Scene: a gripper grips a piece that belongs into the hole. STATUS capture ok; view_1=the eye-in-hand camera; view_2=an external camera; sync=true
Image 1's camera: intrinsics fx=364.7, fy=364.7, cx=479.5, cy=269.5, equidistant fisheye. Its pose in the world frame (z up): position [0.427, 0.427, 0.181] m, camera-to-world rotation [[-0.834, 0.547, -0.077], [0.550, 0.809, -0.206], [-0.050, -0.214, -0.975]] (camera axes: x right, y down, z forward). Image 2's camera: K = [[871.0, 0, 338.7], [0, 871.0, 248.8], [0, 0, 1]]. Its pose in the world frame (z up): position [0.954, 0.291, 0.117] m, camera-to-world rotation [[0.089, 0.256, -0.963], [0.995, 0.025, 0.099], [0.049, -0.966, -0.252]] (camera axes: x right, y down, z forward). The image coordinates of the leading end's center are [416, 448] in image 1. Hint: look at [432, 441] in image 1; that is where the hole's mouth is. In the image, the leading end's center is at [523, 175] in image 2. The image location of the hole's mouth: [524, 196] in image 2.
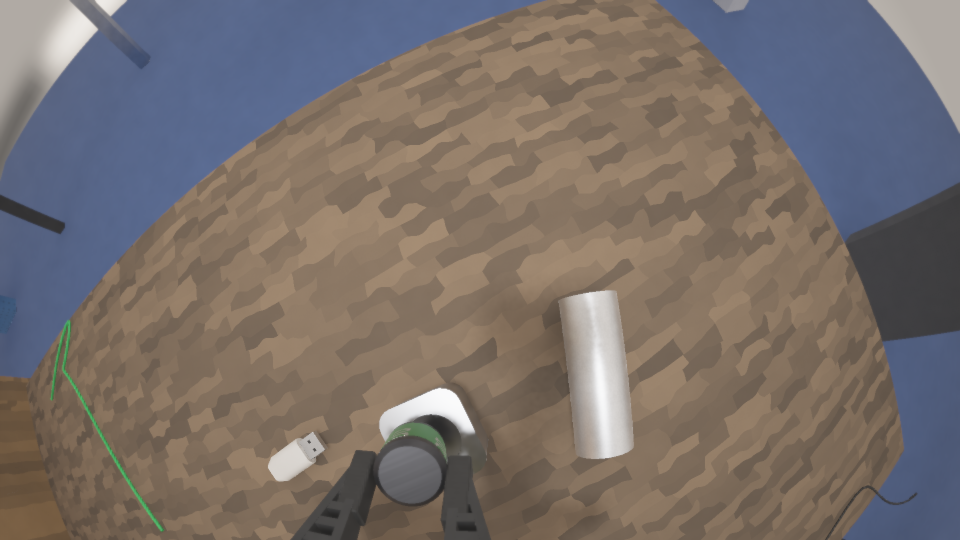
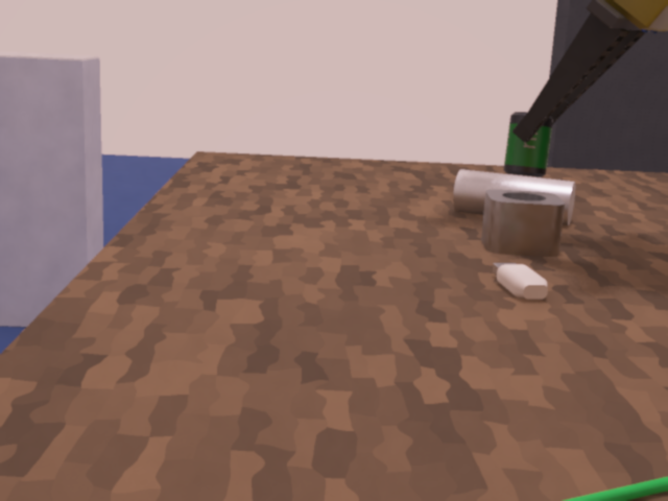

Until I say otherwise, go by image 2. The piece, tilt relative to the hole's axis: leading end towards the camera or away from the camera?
Towards

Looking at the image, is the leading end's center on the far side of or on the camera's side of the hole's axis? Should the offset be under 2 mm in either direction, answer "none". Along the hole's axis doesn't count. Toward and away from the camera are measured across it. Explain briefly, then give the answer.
Image 2: leading end at [523, 175], hole at [524, 196]
Image 1: leading end at [416, 448], hole at [432, 441]
Let g be the gap along the axis, d the offset away from image 2's camera, and s the offset to the right in image 2
s ≈ -1.3 mm
In image 2 it looks 11.7 mm out along the axis: 0.98 g + 0.18 d = 11.7
In image 1 it looks 6.3 mm out along the axis: 0.31 g - 0.73 d + 0.61 s = 6.3
Solving: g = 12.7 mm, d = -4.3 mm
Answer: Camera's side

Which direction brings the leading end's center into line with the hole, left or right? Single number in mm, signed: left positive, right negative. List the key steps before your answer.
Leading end at [523, 175], hole at [524, 196]
Gap along the axis ≈ 12.7 mm
Pushed straight in, it lands at [521, 197]
Its miss has a component of 2.3 px left
Scale that way ≈ 1.78 px/mm
Offset = 2.3 / 1.78 = 1.3 mm
Answer: -1.3
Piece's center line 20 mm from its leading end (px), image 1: [412, 462]
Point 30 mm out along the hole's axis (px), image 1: [418, 461]
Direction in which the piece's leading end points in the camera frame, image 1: [-0.11, 0.23, 0.97]
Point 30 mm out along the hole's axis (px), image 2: [529, 144]
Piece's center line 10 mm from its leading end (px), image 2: [526, 158]
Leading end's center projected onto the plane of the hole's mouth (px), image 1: [422, 440]
